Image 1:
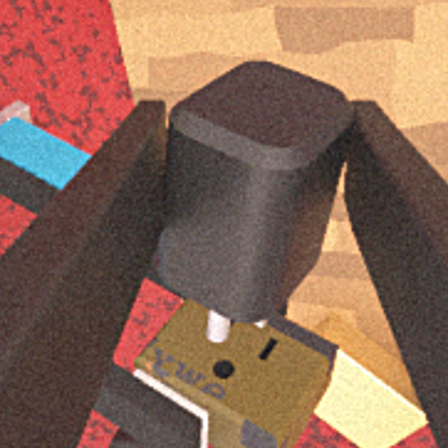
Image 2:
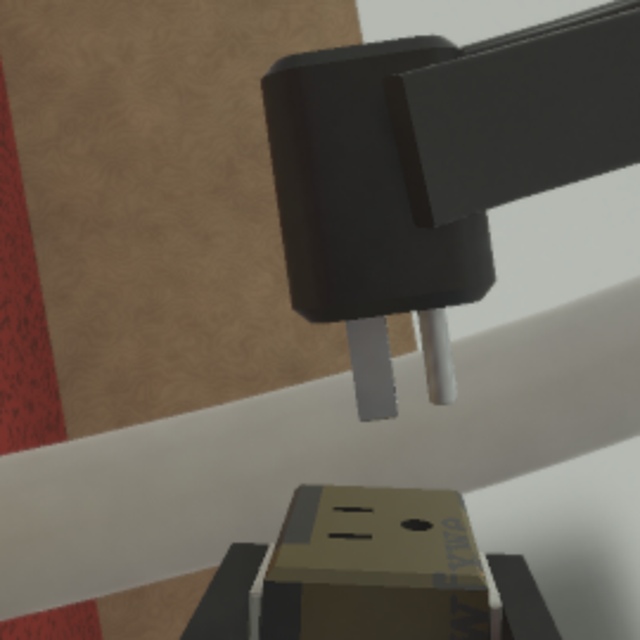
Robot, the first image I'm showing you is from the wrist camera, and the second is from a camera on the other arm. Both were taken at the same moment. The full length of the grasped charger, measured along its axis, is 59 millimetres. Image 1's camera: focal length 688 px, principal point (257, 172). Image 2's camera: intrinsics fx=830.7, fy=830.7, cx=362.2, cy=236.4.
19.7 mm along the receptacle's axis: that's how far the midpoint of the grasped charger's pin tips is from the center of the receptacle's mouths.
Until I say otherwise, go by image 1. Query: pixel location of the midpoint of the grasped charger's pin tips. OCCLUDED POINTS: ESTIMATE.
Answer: (230, 319)
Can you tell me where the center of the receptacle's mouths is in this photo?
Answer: (236, 352)
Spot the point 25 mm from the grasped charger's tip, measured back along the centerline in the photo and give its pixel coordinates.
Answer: (244, 239)
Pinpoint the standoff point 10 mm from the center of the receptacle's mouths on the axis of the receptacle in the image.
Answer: (237, 330)
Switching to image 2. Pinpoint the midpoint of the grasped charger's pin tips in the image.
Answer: (409, 407)
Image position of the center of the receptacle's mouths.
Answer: (382, 523)
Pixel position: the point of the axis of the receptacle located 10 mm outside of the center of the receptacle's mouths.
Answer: (383, 464)
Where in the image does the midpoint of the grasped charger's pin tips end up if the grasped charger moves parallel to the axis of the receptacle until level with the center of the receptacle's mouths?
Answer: (405, 523)
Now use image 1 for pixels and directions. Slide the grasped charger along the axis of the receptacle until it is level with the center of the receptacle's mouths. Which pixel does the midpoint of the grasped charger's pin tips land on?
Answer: (229, 364)
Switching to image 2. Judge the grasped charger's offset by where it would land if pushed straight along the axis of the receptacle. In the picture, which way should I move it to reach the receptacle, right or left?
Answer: left
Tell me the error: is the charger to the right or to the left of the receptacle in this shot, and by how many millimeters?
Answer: To the right, 4 millimeters
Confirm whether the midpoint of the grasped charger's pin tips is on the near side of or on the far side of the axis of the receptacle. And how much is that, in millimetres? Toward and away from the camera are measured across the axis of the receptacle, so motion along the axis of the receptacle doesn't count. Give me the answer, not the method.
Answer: 1 mm to the far side
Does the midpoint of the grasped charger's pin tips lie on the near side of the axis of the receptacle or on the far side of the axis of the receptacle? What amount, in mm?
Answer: 1 mm to the far side
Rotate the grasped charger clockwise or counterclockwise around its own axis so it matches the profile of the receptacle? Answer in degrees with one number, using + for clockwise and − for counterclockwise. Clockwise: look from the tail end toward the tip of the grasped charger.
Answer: 0
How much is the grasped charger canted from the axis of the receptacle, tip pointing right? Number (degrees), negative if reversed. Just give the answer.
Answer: 10
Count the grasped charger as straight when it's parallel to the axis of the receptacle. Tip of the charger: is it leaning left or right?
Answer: Right.
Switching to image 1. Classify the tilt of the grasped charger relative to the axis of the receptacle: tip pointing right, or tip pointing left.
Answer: left
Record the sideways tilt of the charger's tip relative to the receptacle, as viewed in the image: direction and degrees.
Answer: Left, 5°
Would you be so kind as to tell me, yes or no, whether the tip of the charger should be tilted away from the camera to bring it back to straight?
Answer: Yes
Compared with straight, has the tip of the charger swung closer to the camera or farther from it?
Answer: closer
